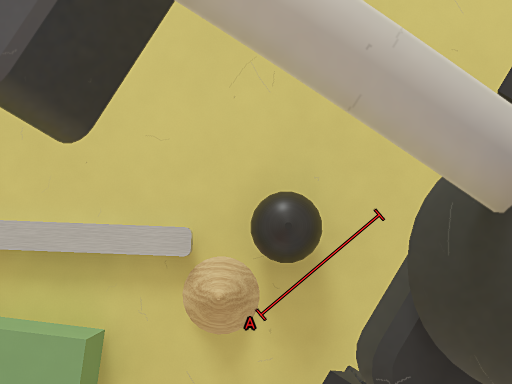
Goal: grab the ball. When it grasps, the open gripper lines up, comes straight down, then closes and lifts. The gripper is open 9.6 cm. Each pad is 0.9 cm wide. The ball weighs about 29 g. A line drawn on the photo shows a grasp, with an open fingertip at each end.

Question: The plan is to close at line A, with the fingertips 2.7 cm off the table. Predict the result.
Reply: The fingers miss it, and close on air.
